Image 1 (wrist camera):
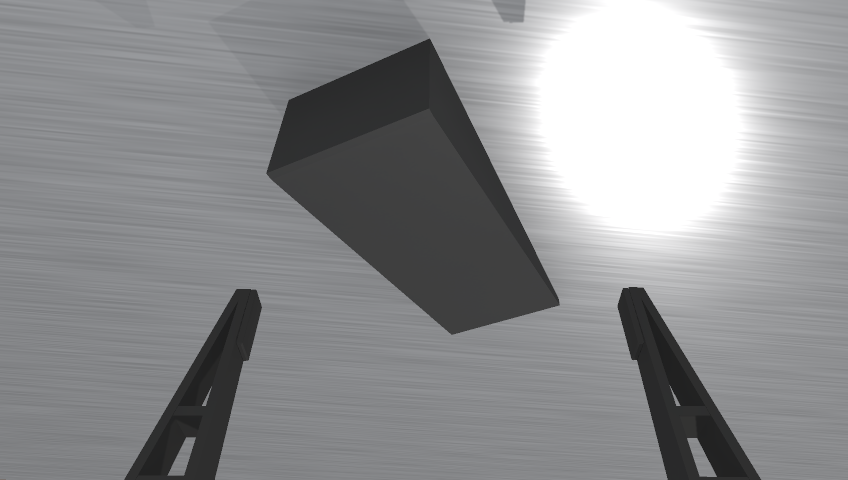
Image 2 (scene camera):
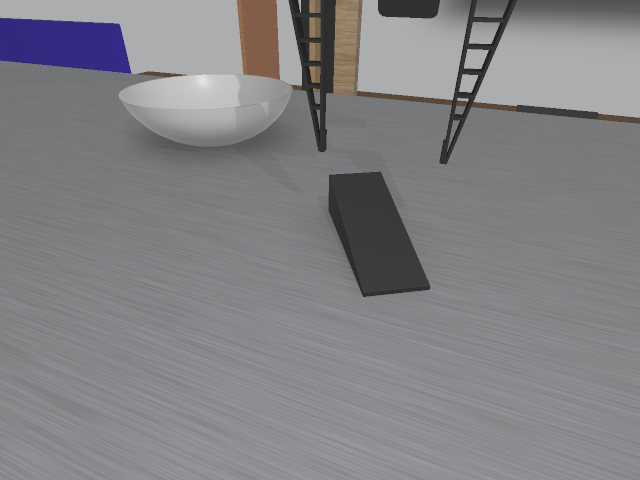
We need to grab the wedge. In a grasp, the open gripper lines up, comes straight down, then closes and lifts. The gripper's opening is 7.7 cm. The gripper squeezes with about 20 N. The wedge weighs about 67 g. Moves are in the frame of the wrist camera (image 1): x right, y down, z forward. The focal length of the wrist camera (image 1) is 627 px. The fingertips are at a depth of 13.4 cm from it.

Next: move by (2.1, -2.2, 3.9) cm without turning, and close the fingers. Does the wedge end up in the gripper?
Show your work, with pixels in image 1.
Open fingertips: (373, 204) and (652, 202)
Their height above the table: 1.1 cm
Way in: a finger hits the wedge at (352, 227).
Answer: No.

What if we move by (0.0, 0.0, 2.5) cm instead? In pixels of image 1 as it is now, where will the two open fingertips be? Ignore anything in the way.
(285, 288) and (588, 287)

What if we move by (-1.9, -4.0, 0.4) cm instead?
(180, 115) and (528, 111)
